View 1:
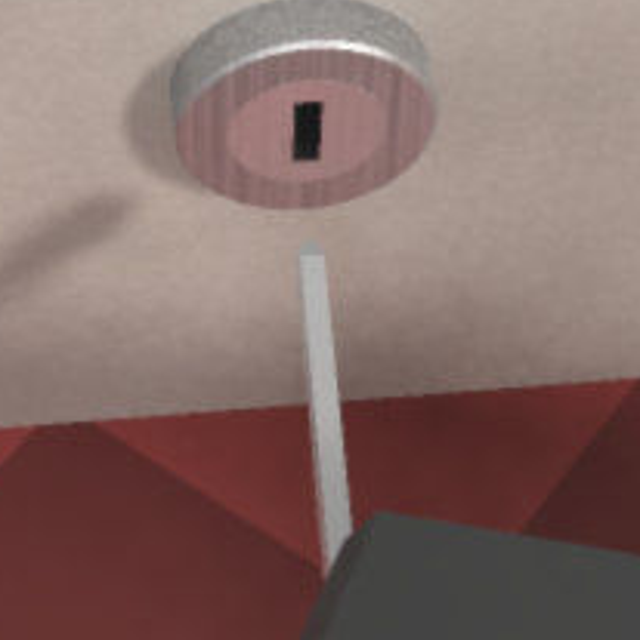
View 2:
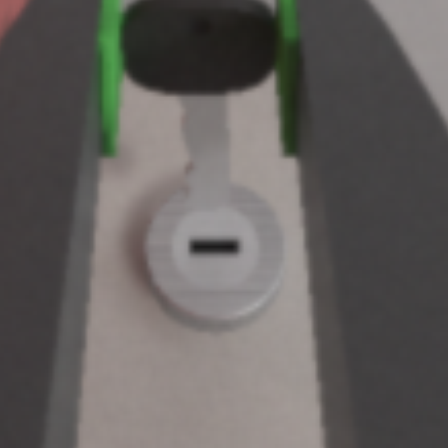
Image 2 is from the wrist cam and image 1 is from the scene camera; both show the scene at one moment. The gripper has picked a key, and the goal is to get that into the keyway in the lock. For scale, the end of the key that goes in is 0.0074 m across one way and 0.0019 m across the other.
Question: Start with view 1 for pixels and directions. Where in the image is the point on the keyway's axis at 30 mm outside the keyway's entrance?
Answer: [351, 432]
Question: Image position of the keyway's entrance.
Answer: [307, 131]
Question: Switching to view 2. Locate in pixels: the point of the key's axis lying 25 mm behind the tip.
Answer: [202, 117]
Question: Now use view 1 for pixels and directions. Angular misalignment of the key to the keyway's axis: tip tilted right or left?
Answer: right
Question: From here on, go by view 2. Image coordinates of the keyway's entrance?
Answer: [215, 246]
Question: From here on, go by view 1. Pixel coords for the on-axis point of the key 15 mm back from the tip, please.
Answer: [322, 408]
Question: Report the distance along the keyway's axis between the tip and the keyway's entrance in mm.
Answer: 11.5 mm
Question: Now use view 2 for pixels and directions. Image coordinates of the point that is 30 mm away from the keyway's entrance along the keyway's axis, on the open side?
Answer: [216, 153]
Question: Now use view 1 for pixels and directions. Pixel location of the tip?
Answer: [307, 251]
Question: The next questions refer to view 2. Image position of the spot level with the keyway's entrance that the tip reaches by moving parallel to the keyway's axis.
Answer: [206, 239]
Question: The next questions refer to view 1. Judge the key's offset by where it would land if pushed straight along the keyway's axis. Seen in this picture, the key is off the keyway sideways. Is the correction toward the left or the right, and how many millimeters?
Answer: Toward the right, 1.4 mm
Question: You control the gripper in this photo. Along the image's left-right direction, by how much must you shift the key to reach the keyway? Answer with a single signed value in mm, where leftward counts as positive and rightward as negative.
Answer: -1.4 mm
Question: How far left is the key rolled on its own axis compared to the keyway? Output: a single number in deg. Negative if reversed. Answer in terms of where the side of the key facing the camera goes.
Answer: 0.0
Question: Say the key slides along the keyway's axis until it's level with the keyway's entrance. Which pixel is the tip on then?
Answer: [292, 142]
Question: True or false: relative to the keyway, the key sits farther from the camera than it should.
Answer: True
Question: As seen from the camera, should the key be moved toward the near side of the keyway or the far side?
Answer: near
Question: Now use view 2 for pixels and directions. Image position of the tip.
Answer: [206, 205]
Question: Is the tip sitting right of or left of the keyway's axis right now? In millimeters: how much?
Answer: 1.4 mm left
